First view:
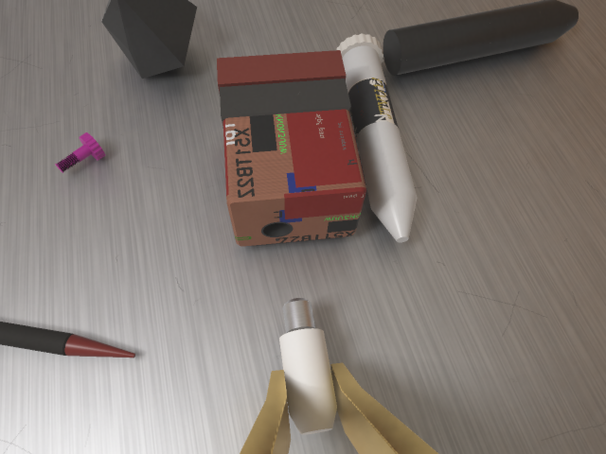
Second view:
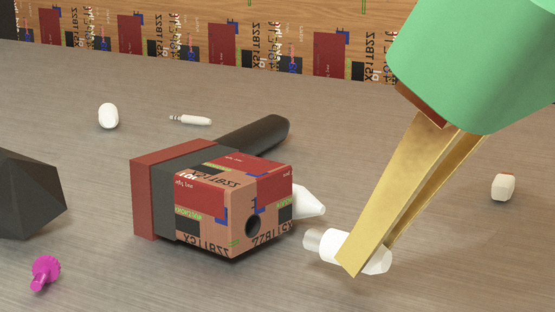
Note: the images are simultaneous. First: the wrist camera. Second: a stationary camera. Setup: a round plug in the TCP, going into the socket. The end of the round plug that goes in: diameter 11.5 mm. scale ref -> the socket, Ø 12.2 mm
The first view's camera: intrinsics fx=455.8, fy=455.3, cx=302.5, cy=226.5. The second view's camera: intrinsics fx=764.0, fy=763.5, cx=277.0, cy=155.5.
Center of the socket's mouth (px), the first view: (277, 229)
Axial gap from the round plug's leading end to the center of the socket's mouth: 34 mm
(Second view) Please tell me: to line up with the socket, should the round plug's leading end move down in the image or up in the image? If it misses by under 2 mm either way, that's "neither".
Down
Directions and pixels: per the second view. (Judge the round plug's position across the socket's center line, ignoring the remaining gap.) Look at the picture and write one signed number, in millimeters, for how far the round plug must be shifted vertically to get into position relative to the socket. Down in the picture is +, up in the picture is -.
+3 mm
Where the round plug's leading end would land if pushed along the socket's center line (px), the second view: (258, 222)
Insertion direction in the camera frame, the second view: [-0.78, -0.19, 0.60]
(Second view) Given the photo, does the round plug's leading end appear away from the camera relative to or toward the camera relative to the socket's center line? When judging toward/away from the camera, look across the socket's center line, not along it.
Away
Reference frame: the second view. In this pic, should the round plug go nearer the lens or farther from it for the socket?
Nearer
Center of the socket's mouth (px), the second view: (252, 225)
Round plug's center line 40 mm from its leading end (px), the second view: (371, 257)
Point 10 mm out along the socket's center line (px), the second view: (266, 230)
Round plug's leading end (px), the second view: (306, 238)
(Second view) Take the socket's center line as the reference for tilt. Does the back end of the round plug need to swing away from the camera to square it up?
No
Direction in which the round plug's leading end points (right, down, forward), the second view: [-0.80, -0.18, 0.57]
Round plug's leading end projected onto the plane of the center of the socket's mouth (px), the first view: (287, 228)
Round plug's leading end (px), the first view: (296, 301)
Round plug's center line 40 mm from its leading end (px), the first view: (312, 406)
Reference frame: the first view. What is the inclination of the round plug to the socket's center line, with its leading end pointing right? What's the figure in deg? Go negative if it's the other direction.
-2.1
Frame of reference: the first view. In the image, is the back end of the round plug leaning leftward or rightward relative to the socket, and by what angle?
Rightward, 2.1°
